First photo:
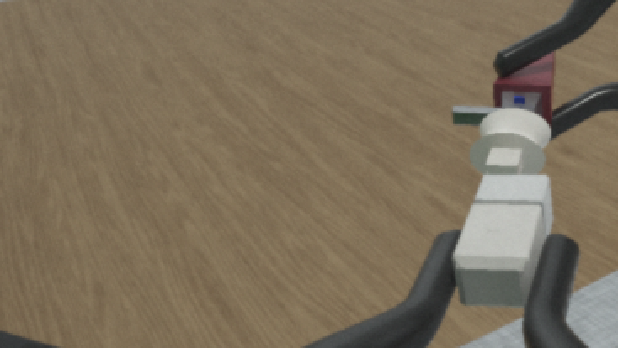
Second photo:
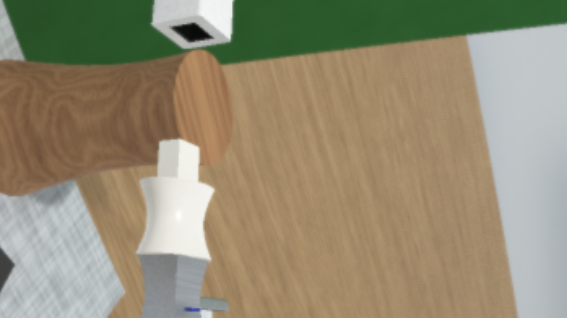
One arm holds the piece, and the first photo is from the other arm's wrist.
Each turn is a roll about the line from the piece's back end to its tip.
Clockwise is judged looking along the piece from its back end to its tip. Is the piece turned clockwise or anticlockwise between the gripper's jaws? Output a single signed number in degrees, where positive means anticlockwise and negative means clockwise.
21
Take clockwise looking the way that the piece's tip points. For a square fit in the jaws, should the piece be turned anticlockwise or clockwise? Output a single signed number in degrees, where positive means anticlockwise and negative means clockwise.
-21
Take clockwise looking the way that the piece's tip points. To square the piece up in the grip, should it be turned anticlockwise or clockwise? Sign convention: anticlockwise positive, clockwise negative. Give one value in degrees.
-21
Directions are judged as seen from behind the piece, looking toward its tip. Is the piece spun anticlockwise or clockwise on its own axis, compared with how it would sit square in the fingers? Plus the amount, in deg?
anticlockwise, 21°
